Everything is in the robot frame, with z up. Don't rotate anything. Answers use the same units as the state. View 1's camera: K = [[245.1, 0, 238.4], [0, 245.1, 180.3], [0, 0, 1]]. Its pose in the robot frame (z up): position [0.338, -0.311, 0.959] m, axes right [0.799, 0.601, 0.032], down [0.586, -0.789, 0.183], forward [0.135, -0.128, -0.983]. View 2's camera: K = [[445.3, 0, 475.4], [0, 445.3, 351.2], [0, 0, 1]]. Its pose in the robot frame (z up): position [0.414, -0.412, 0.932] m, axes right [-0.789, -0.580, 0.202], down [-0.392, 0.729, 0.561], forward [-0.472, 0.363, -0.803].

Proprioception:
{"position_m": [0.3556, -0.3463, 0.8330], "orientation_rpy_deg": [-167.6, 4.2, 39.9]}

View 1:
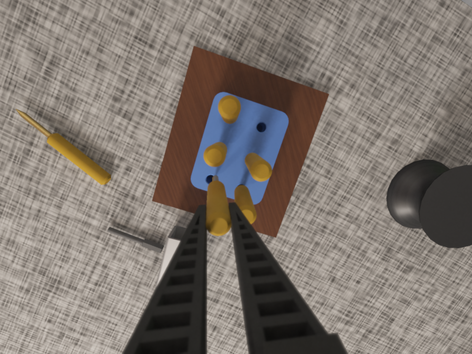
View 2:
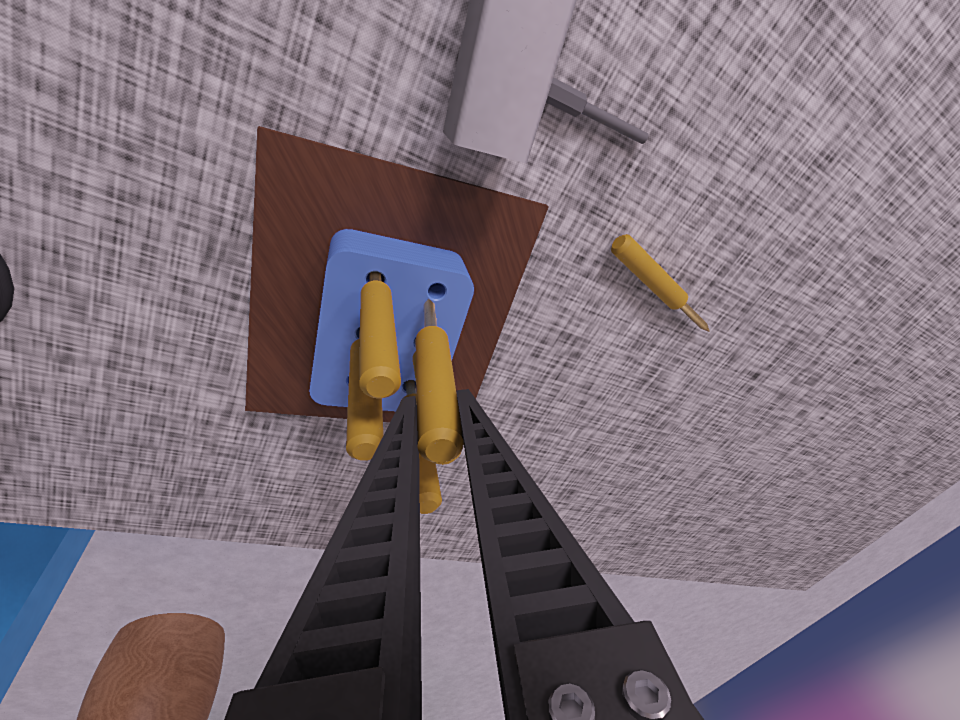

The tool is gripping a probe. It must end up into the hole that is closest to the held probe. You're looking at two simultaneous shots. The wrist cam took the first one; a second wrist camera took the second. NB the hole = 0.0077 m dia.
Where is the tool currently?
[0.3556, -0.3463, 0.8330]

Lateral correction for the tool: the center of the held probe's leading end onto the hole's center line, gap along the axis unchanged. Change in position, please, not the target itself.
[-0.0013, -0.0048, 0.0000]
